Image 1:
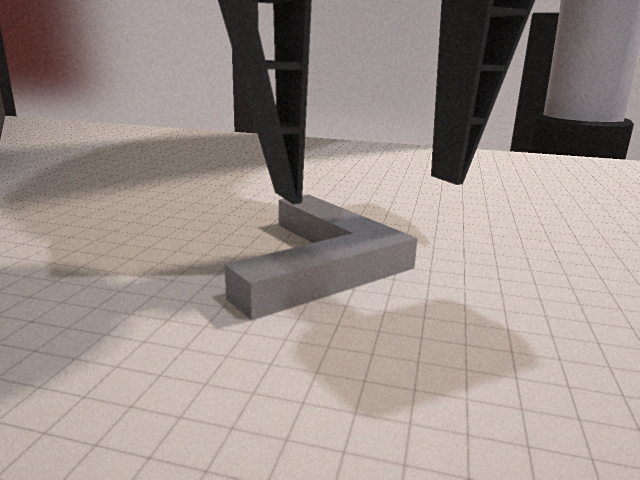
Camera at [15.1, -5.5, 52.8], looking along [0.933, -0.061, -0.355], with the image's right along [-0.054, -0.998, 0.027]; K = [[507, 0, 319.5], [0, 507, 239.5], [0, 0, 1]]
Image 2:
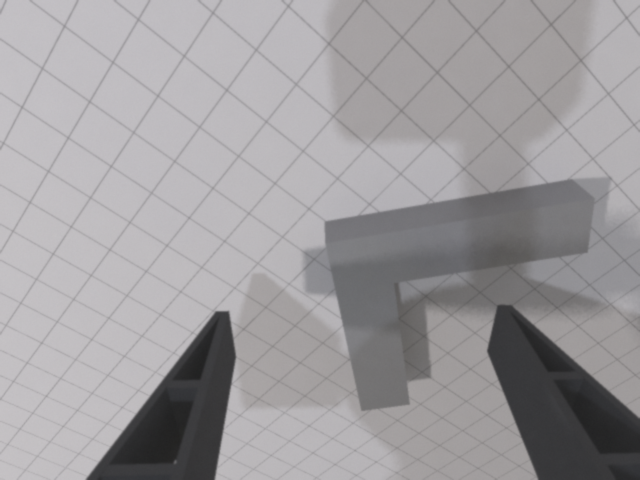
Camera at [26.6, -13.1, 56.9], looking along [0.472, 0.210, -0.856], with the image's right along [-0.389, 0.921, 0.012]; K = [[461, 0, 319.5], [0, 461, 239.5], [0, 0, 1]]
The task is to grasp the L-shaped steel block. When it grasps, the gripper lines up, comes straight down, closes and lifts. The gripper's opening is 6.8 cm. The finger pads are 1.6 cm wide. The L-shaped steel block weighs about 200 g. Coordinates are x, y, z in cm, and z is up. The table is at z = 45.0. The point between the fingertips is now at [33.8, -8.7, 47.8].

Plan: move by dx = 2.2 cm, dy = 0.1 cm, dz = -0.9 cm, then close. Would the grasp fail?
Yes

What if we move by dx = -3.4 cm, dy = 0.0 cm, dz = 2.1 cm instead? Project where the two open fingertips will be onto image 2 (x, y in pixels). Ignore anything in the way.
[270, 284] and [630, 276]
